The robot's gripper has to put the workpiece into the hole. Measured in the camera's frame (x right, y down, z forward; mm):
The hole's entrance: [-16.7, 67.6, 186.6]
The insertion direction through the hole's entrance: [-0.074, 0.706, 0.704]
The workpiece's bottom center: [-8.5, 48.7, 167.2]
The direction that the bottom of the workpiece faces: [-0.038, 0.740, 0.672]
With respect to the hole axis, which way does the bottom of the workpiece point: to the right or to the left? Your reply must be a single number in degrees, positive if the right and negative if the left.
2
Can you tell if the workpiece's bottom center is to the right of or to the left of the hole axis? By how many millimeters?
6 mm right
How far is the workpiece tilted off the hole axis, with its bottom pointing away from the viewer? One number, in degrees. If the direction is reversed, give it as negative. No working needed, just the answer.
-3
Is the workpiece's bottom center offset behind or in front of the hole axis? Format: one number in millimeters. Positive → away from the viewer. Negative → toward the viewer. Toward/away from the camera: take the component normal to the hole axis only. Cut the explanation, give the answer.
0
